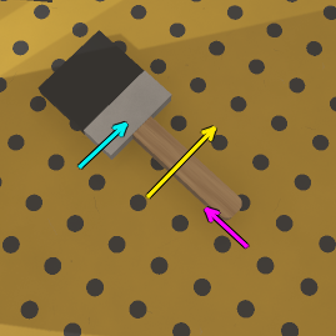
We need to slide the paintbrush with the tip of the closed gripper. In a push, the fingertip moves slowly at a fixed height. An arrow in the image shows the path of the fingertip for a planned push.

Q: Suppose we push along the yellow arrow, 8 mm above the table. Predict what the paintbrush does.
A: It slides, and turns counterclockwise by about 30° (seen from above).
